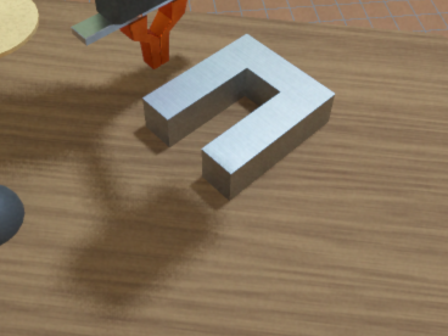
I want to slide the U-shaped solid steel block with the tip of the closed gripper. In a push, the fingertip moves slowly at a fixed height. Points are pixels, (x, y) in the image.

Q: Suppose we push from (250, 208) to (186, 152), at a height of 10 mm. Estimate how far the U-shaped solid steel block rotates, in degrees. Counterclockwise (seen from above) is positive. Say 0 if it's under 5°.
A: -29
